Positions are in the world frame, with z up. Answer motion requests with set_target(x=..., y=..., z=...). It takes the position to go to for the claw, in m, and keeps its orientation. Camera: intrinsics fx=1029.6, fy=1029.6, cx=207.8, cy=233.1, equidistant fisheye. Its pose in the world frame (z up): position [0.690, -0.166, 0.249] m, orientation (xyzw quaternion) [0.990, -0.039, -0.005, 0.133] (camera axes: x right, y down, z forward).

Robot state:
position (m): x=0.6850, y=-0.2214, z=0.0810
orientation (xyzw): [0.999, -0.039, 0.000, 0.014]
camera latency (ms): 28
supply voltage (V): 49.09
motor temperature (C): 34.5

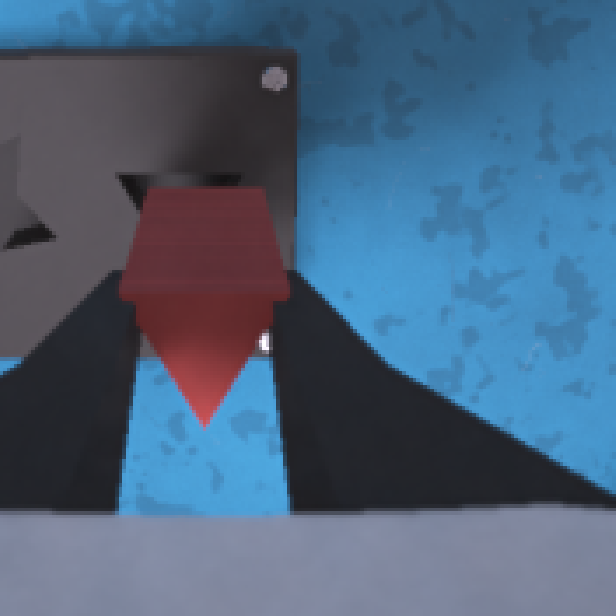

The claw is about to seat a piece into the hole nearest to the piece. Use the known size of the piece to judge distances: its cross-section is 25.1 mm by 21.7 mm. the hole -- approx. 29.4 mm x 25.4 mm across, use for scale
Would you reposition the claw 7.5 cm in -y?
set_target(x=0.6850, y=-0.2964, z=0.0810)
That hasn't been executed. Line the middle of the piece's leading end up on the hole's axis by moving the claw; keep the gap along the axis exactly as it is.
set_target(x=0.6790, y=-0.2213, z=0.0810)
